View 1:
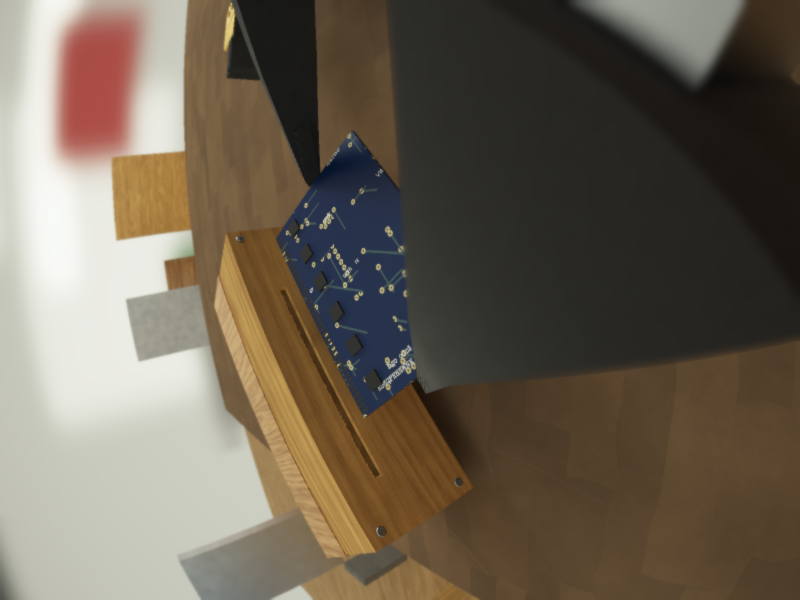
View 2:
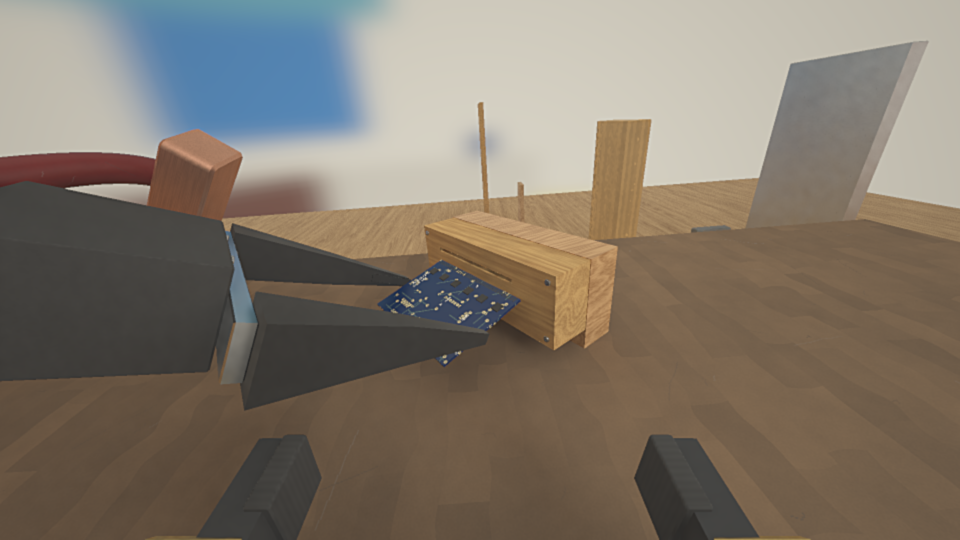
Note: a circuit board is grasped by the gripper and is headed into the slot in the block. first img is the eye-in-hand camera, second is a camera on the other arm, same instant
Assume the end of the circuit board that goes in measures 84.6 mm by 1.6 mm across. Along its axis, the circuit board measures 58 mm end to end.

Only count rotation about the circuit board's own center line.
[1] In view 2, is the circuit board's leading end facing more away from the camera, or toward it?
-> Away

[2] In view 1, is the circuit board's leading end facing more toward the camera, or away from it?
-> Away
